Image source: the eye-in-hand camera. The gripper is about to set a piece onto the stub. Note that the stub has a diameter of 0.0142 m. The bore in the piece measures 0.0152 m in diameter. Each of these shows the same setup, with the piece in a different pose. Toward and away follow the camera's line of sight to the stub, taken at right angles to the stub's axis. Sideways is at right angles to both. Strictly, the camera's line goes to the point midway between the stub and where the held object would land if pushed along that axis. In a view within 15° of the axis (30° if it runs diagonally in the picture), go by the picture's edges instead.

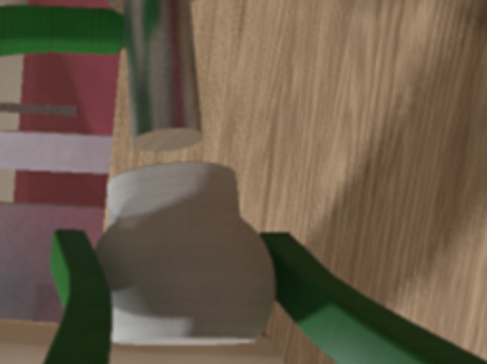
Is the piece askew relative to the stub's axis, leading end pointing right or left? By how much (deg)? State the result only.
0°
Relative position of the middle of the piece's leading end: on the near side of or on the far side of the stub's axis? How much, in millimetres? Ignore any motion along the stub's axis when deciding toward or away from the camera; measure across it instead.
0.0 mm
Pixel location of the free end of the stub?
(166, 140)
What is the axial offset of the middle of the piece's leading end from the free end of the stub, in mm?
8.7

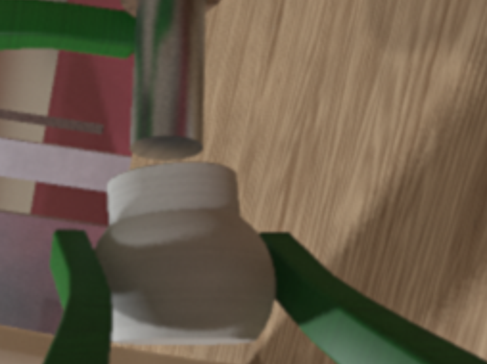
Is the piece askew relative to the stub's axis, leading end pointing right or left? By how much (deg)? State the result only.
6° left
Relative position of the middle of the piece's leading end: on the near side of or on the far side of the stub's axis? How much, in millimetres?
4.2 mm to the far side
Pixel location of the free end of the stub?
(166, 148)
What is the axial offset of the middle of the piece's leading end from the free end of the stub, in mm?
5.4

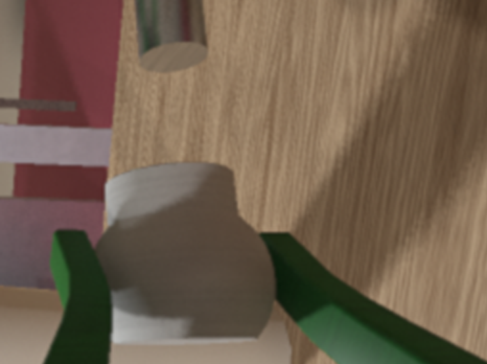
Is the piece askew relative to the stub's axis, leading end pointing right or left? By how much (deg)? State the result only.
1° left
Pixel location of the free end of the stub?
(173, 58)
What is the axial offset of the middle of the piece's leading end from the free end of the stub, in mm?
27.6
